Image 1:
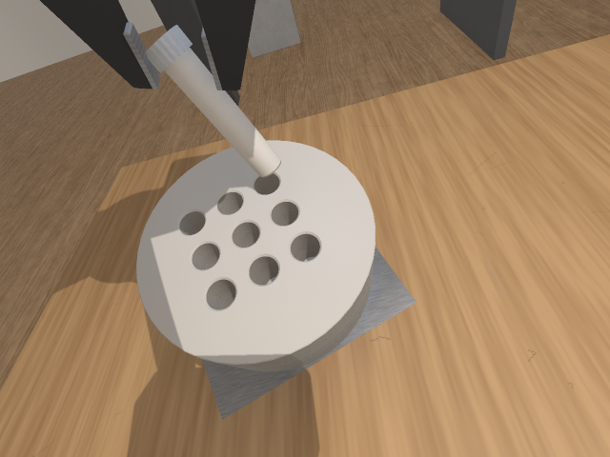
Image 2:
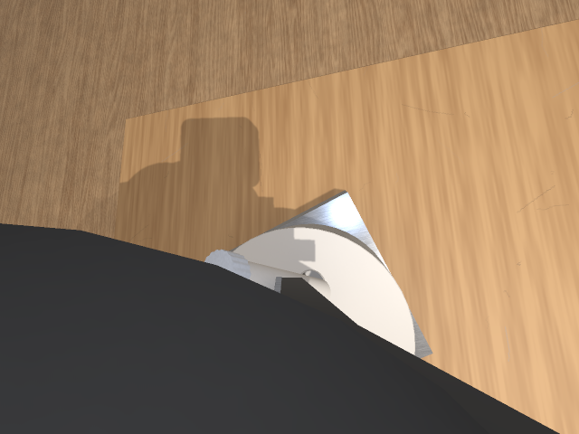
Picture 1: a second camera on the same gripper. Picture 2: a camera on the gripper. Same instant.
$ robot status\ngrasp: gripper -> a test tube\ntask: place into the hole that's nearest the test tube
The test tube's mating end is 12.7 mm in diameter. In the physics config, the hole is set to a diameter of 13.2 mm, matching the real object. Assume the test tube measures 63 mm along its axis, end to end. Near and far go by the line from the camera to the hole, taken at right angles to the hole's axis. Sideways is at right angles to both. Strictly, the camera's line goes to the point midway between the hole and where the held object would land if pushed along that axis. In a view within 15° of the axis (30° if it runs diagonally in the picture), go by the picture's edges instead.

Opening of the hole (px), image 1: (266, 182)
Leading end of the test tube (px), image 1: (271, 168)
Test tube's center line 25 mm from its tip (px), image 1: (234, 125)
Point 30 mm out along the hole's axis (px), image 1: (247, 140)
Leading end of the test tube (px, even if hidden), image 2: (319, 292)
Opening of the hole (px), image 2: (310, 284)
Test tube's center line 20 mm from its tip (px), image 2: (295, 288)
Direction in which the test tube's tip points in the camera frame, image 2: [0.58, 0.28, 0.76]
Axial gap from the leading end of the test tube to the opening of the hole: 11.6 mm
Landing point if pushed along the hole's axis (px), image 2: (321, 286)
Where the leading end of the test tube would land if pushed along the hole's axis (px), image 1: (277, 183)
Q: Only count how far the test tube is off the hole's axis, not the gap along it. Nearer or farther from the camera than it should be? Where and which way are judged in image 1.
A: nearer
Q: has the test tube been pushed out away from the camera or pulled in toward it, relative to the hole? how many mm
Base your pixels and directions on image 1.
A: pulled in toward the camera, 2.9 mm
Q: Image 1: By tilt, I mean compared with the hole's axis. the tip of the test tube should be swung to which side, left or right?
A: left
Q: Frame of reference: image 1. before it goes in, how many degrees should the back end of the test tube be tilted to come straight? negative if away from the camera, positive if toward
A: +27°
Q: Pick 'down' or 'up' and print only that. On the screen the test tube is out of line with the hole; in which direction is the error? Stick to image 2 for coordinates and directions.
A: down
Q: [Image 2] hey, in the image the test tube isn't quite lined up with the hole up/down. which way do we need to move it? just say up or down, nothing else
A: up
